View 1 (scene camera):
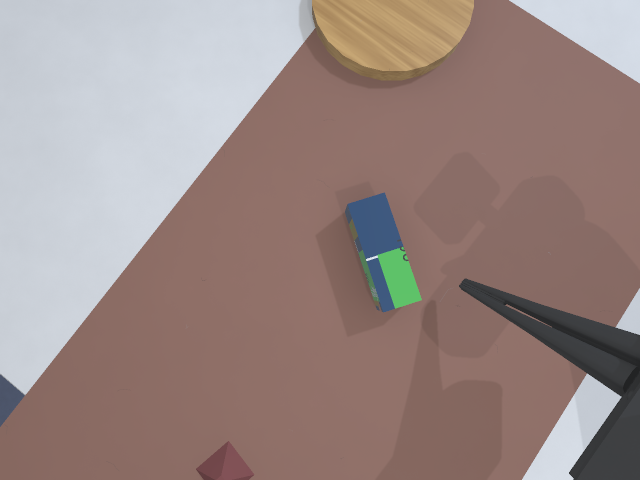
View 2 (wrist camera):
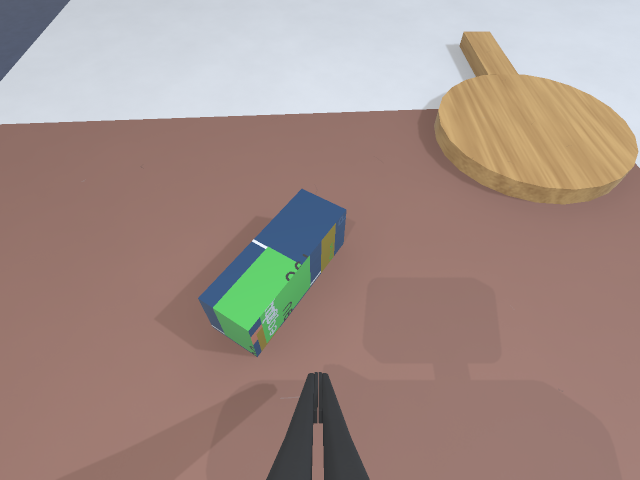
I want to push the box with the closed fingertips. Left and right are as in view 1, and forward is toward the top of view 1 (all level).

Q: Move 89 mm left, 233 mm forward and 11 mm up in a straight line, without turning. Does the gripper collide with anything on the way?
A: No
